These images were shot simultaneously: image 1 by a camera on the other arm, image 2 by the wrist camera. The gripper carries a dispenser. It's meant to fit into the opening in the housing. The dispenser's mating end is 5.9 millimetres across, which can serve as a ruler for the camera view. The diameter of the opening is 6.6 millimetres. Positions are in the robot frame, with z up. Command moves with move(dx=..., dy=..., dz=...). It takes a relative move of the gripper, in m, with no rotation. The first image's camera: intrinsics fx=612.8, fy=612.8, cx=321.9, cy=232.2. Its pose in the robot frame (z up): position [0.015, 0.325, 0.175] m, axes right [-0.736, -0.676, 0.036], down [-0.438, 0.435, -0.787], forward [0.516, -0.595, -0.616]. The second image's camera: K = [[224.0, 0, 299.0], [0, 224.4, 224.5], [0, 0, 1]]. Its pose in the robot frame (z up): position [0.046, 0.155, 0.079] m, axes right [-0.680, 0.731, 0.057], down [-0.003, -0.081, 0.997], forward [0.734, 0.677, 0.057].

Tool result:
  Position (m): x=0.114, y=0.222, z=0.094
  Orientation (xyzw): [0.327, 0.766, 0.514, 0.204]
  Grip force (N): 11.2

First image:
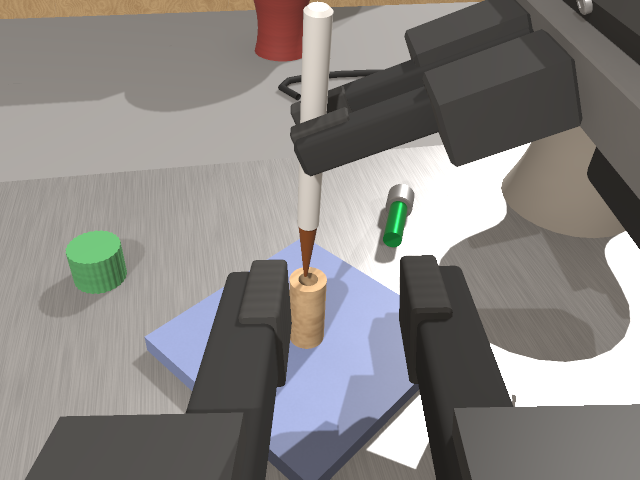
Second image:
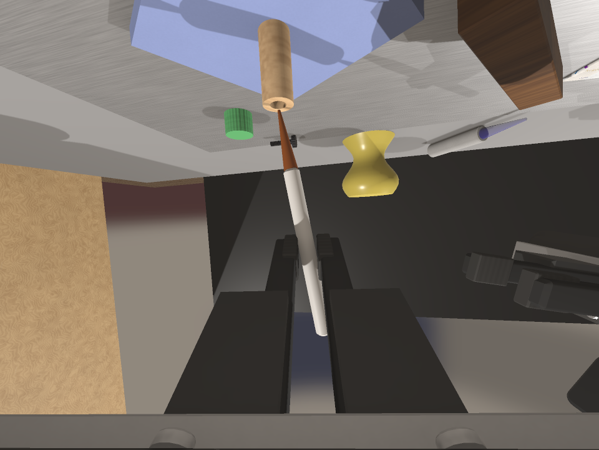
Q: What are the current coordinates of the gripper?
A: x=0.114, y=0.222, z=0.094
